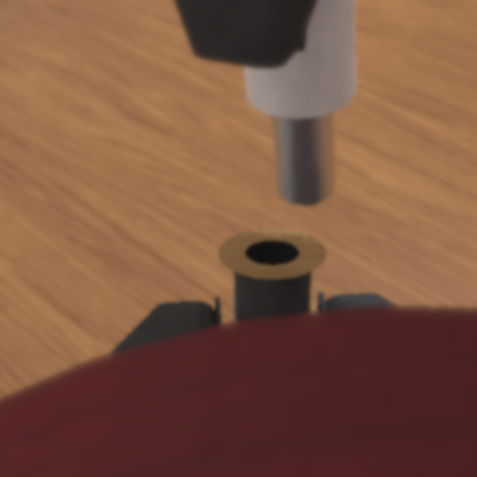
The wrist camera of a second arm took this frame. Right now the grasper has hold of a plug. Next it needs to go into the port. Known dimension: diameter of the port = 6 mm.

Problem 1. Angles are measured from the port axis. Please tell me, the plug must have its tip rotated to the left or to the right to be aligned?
To the left.
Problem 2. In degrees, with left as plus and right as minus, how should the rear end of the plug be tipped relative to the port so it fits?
-3°
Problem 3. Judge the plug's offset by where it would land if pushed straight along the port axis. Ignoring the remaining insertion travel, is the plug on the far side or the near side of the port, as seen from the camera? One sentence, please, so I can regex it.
It is on the near side.
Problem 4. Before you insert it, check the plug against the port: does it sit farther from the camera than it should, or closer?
Closer
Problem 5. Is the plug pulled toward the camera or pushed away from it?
pulled
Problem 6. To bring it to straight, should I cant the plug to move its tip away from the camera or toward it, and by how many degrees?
Tip toward the camera, 11°
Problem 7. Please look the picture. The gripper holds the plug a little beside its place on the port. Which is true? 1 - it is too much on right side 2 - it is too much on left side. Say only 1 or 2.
1
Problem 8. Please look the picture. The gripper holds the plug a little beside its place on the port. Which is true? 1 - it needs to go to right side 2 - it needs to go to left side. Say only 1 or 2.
2
